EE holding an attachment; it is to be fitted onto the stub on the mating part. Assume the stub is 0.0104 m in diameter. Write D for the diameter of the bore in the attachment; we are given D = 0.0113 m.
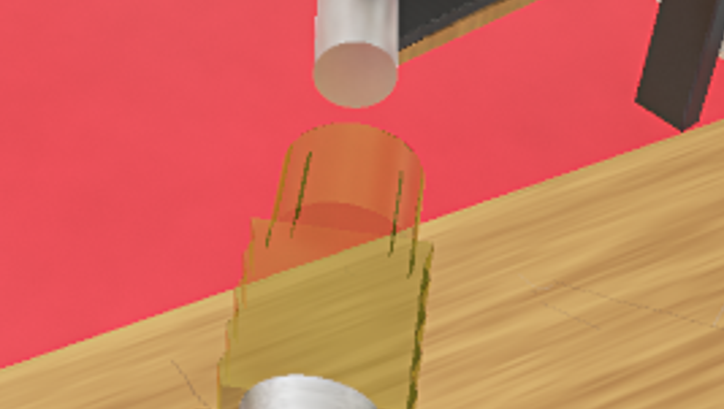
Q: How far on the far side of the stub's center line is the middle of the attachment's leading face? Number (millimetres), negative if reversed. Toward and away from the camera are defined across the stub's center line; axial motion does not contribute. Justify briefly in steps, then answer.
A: Leading end at (353, 172), stub at (355, 75)
Gap along the axis ≈ 17.8 mm
Pushed straight on, it lands at (355, 76)
Its miss has a component of 1.6 px away from the camera
Scale that way ≈ 6.36 px/mm
Offset = 1.6 / 6.36 = 0.3 mm
=> 0.3
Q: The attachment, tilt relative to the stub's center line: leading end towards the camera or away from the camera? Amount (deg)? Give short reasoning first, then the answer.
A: Leading end at (353, 172)
30 mm back along its center line: (317, 384)
If it were straight, that would be at (348, 374)
The difference has a component of 12.5 px away from the camera
At about 6.52 px/mm, that's 12.5 / 6.52 = 1.9 mm
Its tail end leans asin(1.9 / 30) = 4° that way, so its leading end points towards the camera
=> 4° towards
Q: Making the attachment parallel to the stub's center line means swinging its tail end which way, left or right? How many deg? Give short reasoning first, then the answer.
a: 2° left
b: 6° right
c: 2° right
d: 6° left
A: Leading end at (353, 172)
30 mm back along its center line: (317, 384)
If it were straight, that would be at (348, 374)
The difference has a component of 30.6 px left
At about 10.06 px/mm, that's 30.6 / 10.06 = 3.0 mm
Its tail end leans asin(3.0 / 30) = 6° that way, so its leading end points right
=> b
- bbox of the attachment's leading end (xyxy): [283, 120, 424, 221]
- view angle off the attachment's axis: 46°
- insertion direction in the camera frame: [0.07, -0.66, 0.75]
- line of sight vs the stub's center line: 38°
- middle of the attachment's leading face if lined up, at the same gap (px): (352, 171)
